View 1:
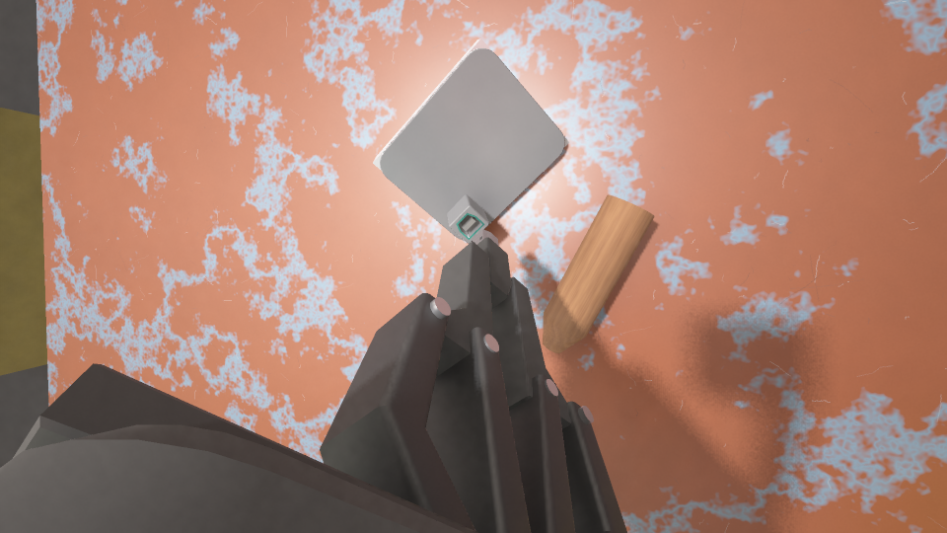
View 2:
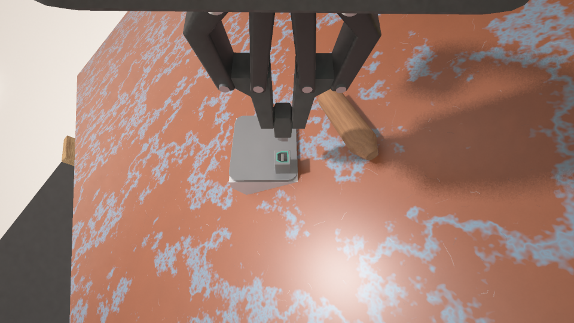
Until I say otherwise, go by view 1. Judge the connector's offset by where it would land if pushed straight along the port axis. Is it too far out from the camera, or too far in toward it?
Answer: Too far in toward the camera, 2 mm.
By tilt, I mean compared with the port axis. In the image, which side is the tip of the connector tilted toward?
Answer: Right
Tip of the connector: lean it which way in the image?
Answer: Left
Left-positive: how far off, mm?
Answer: -4 mm
